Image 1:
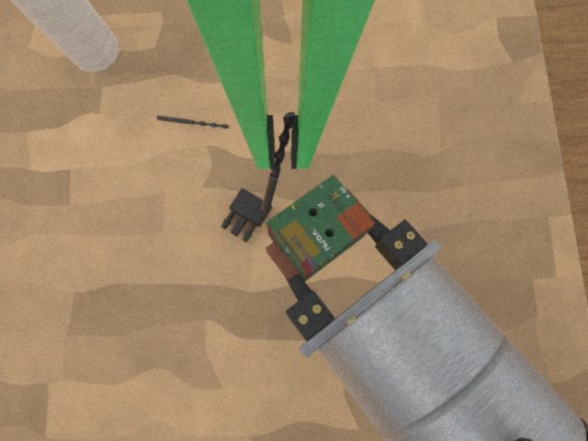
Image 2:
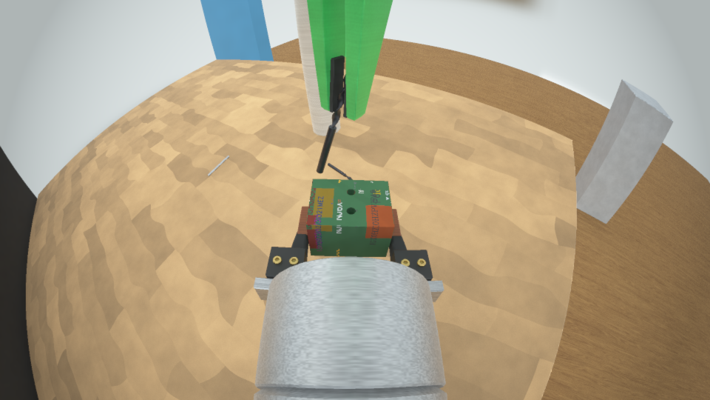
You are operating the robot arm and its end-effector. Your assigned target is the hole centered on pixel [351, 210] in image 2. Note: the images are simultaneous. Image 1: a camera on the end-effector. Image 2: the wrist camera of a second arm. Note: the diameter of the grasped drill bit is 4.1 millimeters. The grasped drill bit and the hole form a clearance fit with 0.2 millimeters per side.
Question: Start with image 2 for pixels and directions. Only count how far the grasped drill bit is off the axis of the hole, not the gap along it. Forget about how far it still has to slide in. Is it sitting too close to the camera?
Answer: No
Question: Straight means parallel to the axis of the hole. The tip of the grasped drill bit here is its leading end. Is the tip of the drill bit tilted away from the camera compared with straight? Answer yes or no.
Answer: no
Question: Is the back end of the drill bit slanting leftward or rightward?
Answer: It slants rightward.
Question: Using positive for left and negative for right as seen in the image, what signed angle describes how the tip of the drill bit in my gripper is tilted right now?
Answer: 14.6°
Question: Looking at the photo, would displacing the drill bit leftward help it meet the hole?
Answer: No
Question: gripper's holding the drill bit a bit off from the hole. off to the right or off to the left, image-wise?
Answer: to the left
